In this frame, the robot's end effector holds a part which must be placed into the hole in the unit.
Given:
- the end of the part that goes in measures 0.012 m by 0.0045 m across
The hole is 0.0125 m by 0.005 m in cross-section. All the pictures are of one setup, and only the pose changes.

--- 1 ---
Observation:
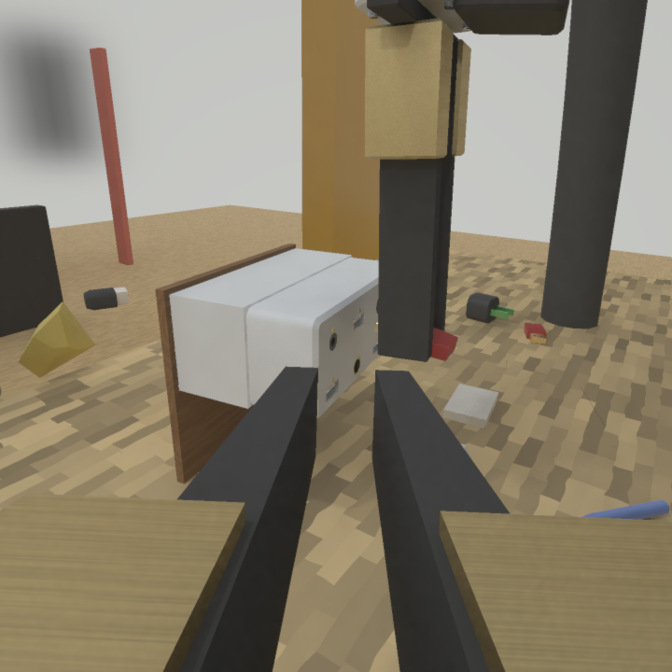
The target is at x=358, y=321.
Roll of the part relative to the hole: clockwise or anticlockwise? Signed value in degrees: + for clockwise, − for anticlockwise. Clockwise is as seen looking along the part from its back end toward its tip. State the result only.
0
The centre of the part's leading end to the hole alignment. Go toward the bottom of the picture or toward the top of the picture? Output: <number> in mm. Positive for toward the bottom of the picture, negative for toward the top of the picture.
0.7
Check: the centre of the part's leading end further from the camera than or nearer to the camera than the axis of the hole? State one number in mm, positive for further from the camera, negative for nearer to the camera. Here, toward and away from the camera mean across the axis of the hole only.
3.9
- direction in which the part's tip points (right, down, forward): [-0.87, -0.33, 0.37]

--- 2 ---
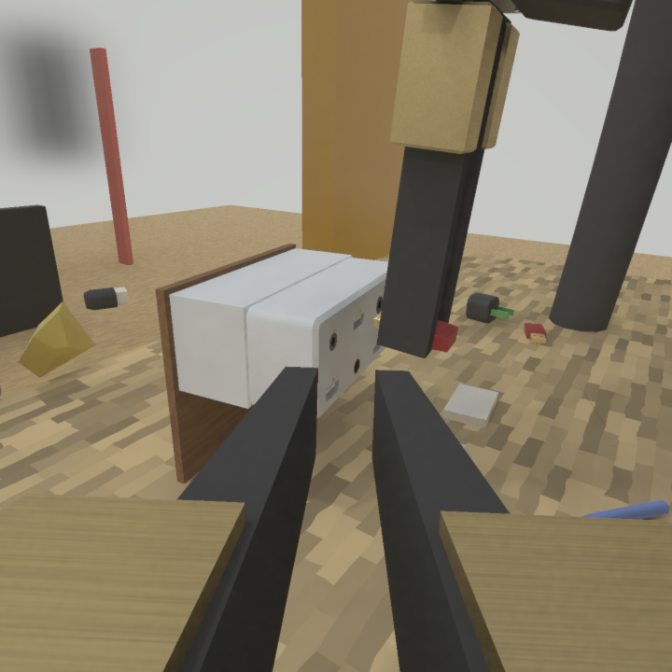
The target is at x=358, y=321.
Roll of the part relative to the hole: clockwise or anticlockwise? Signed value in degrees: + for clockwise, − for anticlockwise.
-2
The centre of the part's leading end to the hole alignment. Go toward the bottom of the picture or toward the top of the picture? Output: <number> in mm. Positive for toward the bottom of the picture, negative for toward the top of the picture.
2.8
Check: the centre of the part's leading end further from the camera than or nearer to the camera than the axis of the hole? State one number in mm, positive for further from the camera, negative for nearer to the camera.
-1.1
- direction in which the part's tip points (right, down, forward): [-0.89, -0.27, 0.37]

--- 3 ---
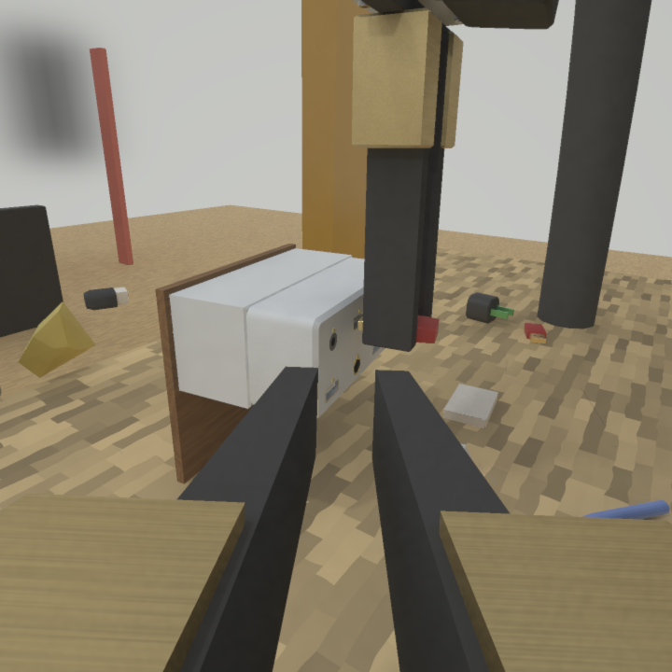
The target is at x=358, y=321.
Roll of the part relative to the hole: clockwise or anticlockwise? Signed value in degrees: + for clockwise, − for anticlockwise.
0
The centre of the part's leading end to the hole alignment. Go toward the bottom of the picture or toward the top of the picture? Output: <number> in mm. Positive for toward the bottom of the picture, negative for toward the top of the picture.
0.0
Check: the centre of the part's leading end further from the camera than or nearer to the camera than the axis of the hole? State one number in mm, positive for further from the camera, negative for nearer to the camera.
0.1
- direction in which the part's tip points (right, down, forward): [-0.96, -0.13, 0.26]

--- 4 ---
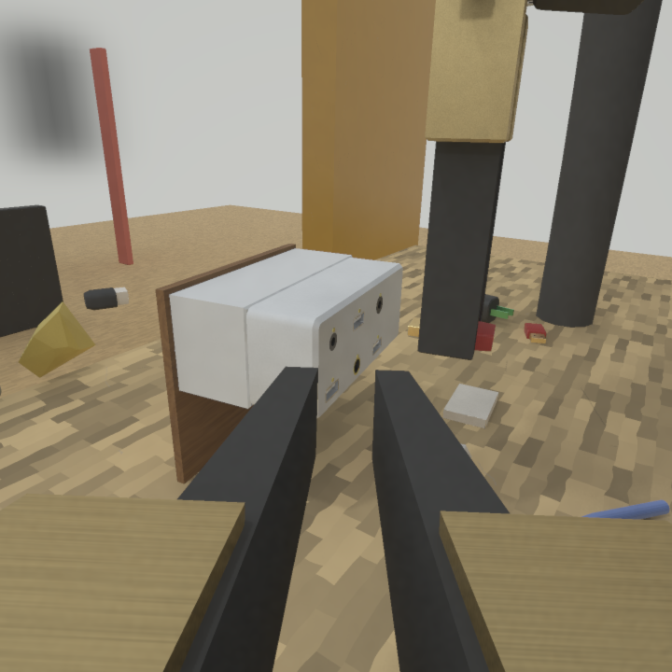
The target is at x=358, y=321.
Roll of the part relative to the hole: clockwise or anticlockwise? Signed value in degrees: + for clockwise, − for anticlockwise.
-1
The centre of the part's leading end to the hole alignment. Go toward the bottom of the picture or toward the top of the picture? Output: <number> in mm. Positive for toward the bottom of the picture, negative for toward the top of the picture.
1.8
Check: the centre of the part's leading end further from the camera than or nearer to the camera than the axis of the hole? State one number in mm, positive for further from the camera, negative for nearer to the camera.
-3.8
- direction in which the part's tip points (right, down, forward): [-0.94, -0.15, 0.31]

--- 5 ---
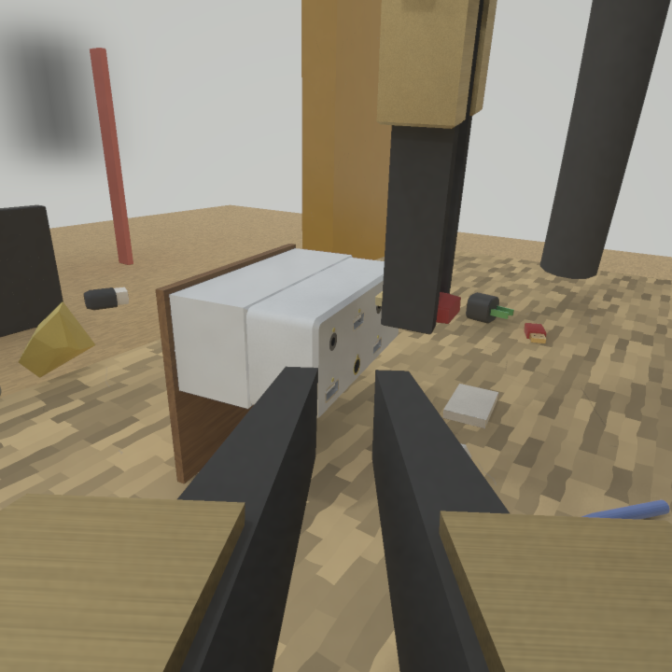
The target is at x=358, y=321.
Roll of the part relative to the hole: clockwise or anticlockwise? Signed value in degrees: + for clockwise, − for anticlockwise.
-8
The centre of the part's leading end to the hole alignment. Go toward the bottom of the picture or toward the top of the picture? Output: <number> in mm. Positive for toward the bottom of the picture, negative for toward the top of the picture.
13.3
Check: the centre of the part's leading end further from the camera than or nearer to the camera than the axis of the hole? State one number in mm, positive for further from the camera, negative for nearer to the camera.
2.2
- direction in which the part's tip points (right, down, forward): [-0.85, -0.21, 0.48]

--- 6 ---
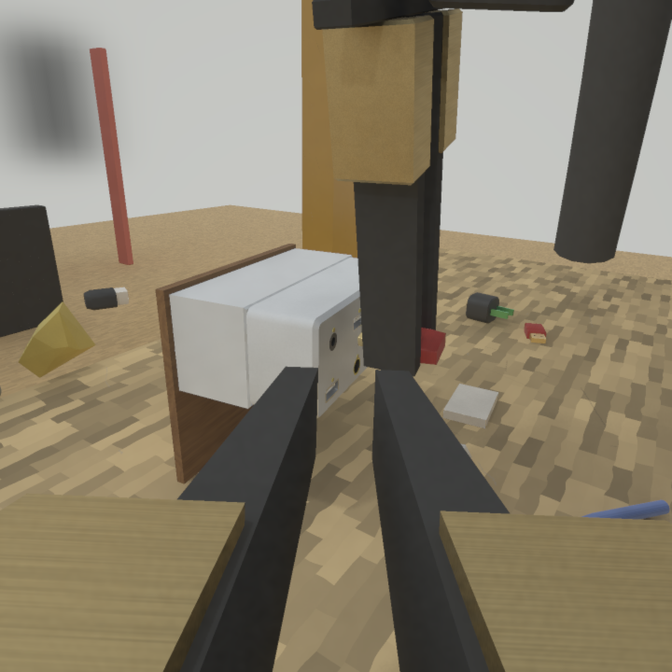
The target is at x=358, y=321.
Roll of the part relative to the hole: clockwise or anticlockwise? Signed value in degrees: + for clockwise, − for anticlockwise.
-13
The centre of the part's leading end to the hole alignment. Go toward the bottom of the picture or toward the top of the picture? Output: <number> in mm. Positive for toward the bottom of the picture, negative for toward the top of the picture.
-5.6
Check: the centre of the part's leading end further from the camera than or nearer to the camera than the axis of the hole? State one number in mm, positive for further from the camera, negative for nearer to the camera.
-10.1
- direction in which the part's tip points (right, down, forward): [-0.91, -0.17, 0.38]

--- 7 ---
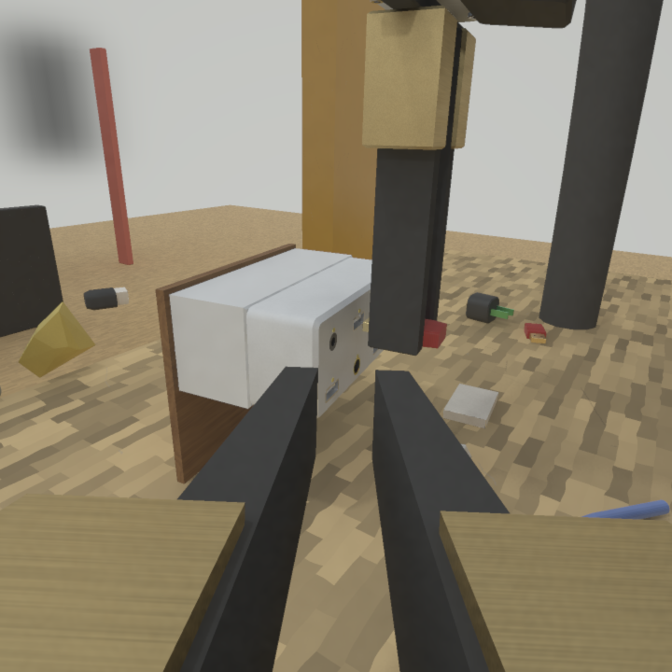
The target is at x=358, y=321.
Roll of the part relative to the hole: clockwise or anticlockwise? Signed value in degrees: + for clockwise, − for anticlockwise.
0
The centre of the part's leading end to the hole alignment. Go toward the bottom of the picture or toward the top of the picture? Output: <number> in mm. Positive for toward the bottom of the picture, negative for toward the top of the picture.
0.0
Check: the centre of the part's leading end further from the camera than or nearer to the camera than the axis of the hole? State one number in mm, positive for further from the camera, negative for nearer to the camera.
0.0
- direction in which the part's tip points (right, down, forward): [-0.91, -0.17, 0.38]

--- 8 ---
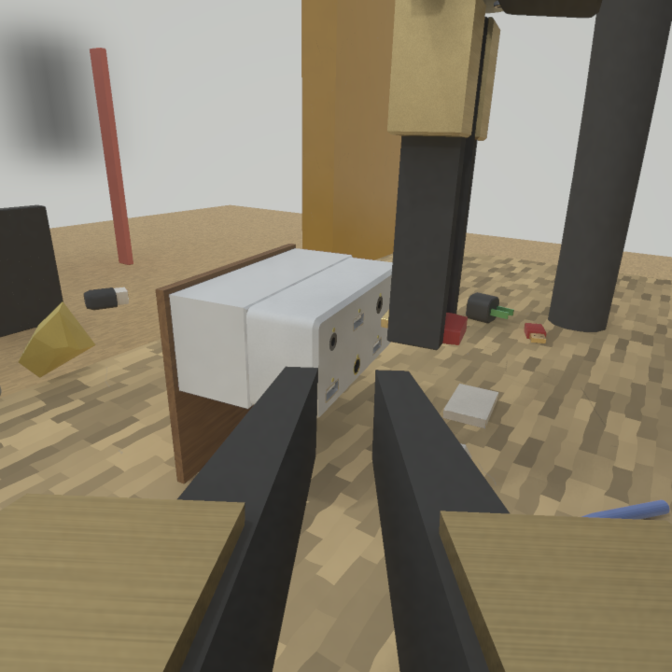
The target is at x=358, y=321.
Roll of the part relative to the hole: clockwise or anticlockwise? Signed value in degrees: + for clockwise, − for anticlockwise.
-8
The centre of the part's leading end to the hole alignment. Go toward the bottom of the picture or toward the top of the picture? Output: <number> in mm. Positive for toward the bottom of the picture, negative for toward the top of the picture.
3.9
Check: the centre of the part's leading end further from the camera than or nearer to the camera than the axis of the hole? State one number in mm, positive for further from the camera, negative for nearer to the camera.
-1.5
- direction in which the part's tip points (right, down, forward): [-0.91, -0.18, 0.37]
